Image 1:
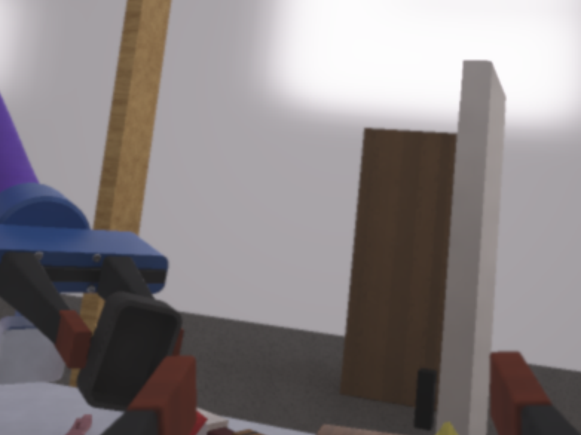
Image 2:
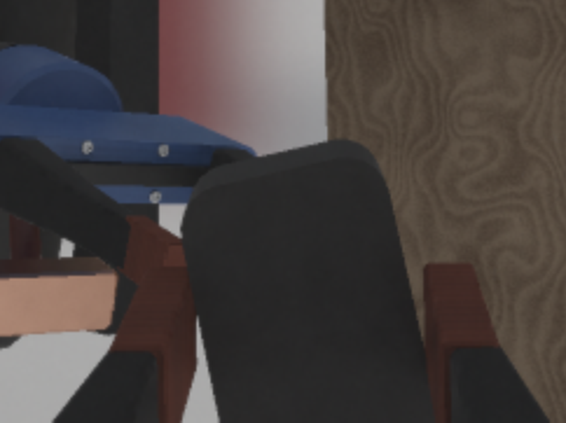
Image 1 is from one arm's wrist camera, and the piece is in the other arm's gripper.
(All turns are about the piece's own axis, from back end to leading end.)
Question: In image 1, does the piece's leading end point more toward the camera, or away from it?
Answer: Toward

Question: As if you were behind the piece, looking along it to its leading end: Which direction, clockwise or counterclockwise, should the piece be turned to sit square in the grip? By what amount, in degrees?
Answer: 11.3° clockwise

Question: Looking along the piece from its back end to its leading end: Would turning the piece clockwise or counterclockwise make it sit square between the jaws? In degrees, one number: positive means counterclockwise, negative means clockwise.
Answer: -11.3
